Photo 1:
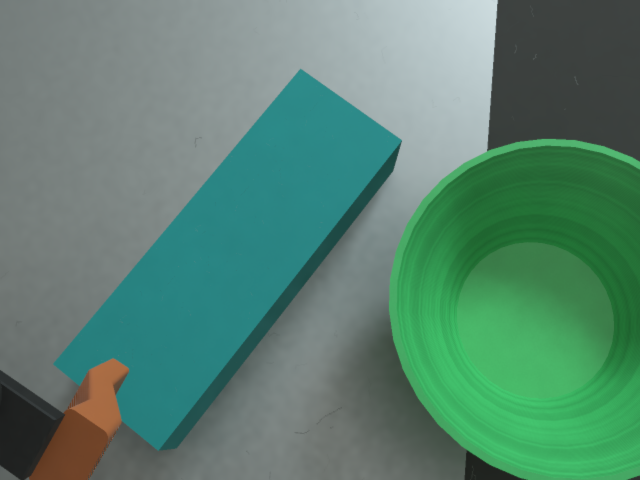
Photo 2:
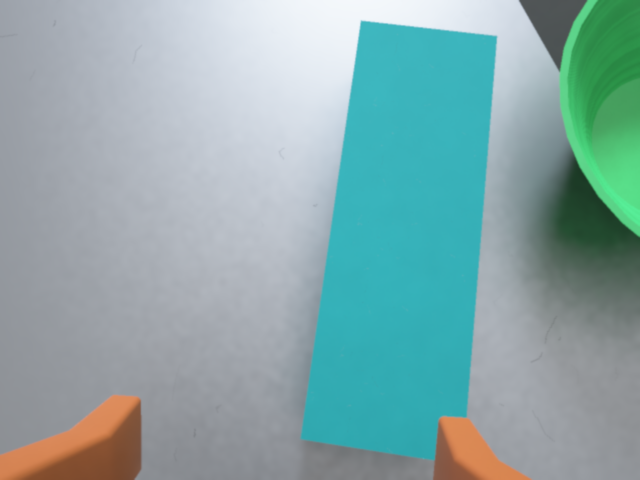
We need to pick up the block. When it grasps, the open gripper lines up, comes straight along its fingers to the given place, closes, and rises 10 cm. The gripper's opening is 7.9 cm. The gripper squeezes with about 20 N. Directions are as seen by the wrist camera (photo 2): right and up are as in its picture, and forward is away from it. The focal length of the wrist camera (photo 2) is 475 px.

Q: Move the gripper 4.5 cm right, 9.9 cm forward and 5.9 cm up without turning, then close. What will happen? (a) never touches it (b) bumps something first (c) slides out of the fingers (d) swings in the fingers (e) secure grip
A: e
